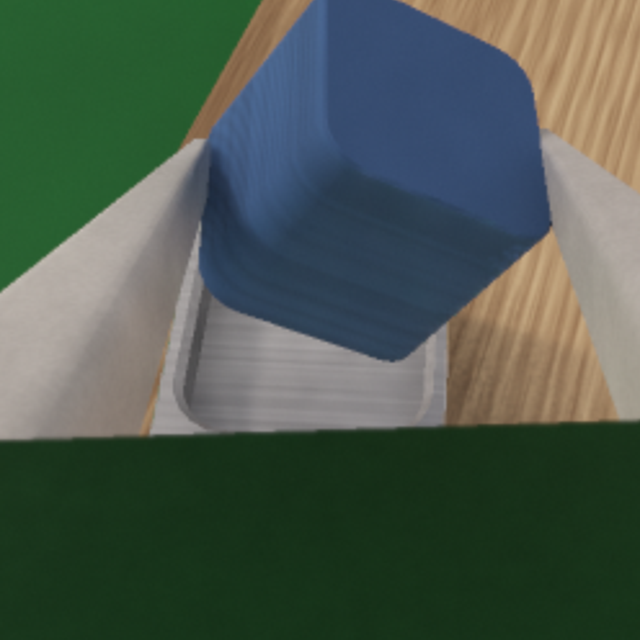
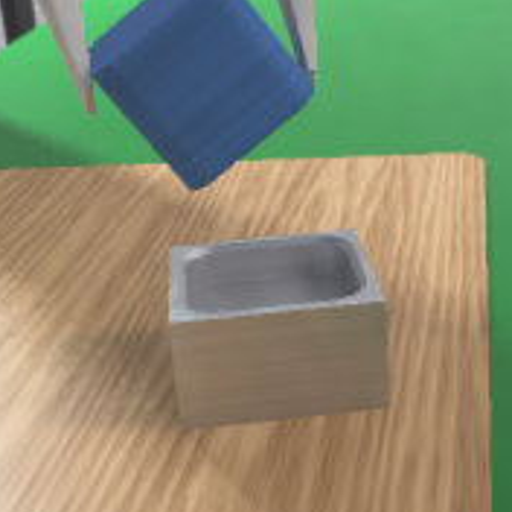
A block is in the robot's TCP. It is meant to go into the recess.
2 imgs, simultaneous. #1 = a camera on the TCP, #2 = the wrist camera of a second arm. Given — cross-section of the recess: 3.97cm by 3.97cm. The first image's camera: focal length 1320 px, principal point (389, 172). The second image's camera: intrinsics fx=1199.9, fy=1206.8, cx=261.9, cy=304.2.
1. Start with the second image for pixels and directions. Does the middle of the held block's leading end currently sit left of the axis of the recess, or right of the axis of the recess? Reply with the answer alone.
left

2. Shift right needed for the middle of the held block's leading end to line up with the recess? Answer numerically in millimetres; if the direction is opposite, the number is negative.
2.7

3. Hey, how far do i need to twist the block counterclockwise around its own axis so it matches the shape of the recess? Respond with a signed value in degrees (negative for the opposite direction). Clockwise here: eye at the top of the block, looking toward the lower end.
-5

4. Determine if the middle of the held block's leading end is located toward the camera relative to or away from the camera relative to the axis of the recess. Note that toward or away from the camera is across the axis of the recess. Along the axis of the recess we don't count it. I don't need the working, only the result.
away

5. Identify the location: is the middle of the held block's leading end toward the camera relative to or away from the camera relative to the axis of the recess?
away

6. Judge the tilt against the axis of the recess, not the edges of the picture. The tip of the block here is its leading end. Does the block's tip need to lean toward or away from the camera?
It needs to lean toward the camera.

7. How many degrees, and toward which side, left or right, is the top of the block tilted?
33 degrees, left

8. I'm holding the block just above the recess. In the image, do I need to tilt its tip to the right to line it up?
No
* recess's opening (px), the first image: (310, 326)
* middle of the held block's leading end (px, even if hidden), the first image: (310, 239)
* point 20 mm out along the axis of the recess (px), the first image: (303, 254)
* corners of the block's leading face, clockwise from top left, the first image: (211, 112), (403, 190), (412, 370), (197, 297)
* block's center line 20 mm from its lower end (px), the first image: (383, 161)
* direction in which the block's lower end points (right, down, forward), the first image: [-0.55, 0.57, 0.61]
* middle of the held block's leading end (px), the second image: (244, 126)
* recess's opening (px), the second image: (268, 271)
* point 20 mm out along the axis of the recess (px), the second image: (261, 188)
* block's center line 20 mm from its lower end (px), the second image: (188, 58)
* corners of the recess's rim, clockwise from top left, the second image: (182, 250), (341, 234), (366, 294), (184, 313)
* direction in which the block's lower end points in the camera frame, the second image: [0.61, 0.69, 0.40]
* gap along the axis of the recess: 32.8 mm
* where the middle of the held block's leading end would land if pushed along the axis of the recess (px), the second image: (256, 261)
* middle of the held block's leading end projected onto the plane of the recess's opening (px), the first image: (320, 361)

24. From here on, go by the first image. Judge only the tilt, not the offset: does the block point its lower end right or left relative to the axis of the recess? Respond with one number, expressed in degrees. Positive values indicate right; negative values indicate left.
-33
